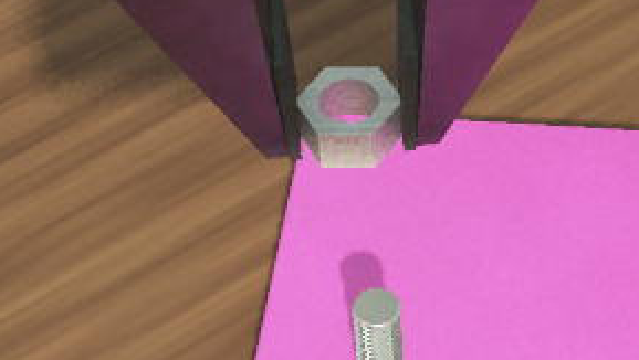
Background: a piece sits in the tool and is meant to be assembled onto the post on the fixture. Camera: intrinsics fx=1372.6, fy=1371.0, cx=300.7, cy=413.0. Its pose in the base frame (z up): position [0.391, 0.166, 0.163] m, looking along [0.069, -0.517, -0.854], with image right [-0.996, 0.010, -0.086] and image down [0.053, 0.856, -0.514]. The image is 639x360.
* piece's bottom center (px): [351, 135]
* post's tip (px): [376, 306]
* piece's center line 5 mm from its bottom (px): [348, 101]
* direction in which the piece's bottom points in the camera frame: [0.09, 0.54, 0.84]
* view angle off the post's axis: 35 degrees
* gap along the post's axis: 26.1 mm
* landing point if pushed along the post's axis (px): [363, 283]

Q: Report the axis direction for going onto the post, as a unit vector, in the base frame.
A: [0.00, 0.00, -1.00]

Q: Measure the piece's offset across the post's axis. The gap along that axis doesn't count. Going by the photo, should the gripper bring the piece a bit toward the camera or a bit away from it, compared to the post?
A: A bit toward the camera, 3.6 mm.

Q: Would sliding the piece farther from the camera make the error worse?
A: Yes

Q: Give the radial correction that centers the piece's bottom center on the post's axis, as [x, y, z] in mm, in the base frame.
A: [-1.5, 3.5, 0.0]

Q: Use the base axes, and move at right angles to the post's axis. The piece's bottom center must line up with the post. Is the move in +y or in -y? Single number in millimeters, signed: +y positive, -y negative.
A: 3.5

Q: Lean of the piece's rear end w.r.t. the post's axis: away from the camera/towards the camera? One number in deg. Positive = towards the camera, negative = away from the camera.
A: -2

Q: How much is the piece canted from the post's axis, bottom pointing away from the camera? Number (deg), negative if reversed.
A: -2
